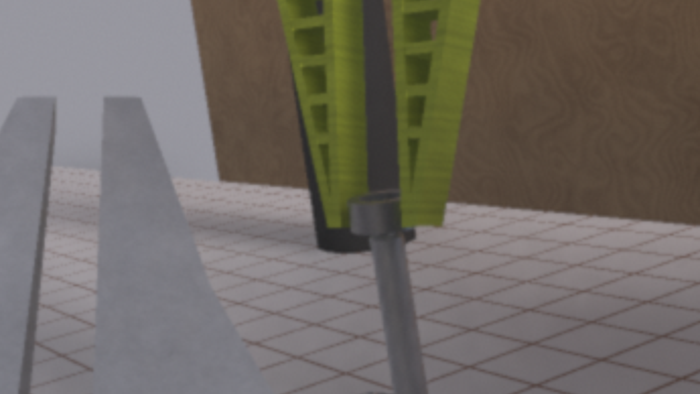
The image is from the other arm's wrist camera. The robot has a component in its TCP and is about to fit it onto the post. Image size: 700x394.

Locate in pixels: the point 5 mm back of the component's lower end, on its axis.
(383, 208)
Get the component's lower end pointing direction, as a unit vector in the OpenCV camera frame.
[0.16, 0.99, 0.03]
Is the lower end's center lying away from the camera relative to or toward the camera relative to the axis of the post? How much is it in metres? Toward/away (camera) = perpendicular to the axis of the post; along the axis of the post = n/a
Hard to tell from this view: somewhere between 0.0060 m toward and 0.0050 m away. A closer look or another angle would help.
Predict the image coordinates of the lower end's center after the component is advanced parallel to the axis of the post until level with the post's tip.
(386, 232)
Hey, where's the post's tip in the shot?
(385, 232)
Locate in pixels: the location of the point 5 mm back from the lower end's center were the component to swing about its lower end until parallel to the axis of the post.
(383, 208)
